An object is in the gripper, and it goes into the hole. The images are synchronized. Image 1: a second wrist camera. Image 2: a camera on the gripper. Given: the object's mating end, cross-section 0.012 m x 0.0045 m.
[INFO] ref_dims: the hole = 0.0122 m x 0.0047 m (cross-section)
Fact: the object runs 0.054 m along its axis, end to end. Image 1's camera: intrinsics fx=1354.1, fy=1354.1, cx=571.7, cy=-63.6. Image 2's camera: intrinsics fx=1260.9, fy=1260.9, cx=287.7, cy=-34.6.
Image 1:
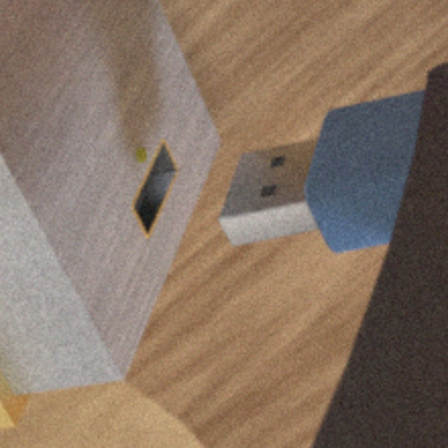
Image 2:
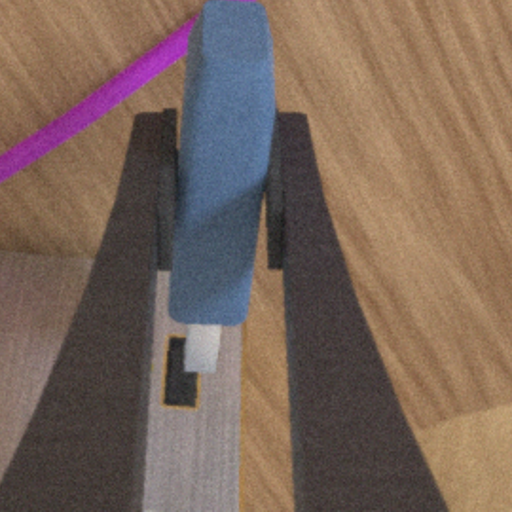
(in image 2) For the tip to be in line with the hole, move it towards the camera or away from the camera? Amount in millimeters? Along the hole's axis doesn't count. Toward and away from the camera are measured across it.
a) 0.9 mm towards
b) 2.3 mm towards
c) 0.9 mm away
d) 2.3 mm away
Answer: d

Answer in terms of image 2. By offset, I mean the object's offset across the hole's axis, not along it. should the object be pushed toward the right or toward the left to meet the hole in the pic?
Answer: toward the left

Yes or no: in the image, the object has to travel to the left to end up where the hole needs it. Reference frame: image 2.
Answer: Yes

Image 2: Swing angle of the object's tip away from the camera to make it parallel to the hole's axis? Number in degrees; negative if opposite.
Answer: 0

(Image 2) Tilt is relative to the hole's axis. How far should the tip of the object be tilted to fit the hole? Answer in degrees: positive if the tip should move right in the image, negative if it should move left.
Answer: -3°

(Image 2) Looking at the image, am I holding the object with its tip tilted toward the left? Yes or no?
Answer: No
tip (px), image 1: (236, 199)
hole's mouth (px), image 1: (155, 187)
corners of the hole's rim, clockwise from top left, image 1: (163, 141), (176, 170), (147, 236), (132, 206)
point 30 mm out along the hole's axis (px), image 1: (390, 149)
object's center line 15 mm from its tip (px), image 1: (353, 175)
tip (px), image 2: (201, 338)
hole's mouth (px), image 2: (181, 371)
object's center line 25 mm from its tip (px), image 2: (215, 208)
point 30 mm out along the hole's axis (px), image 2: (206, 224)
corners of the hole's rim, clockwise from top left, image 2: (168, 336), (199, 339), (196, 408), (163, 405)
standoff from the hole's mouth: 10.5 mm
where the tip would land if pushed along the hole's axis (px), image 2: (193, 386)
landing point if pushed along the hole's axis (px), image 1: (154, 212)

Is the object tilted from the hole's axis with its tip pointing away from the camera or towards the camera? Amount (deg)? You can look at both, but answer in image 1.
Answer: 1° away
